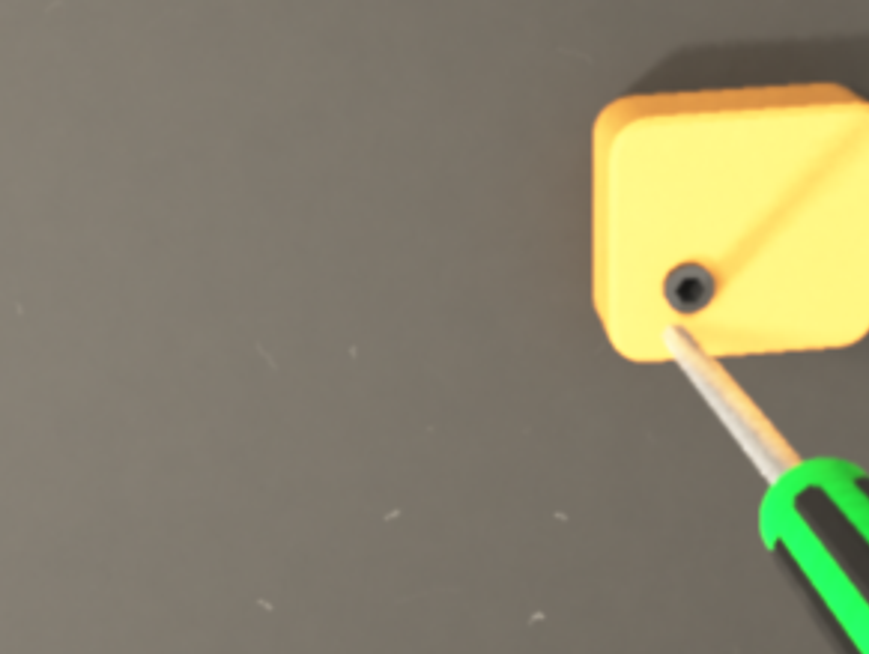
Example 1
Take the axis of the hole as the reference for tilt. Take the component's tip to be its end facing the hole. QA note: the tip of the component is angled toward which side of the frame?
Right
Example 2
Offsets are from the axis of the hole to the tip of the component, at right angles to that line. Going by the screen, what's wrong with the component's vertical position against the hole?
It's low
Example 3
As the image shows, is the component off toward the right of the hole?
No
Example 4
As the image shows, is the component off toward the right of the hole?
No
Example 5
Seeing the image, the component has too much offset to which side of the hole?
The left
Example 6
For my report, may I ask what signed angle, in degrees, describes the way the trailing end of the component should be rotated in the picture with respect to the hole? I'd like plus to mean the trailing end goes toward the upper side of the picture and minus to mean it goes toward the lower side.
-9°
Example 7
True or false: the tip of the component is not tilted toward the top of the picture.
True
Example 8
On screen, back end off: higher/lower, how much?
Higher, 9°
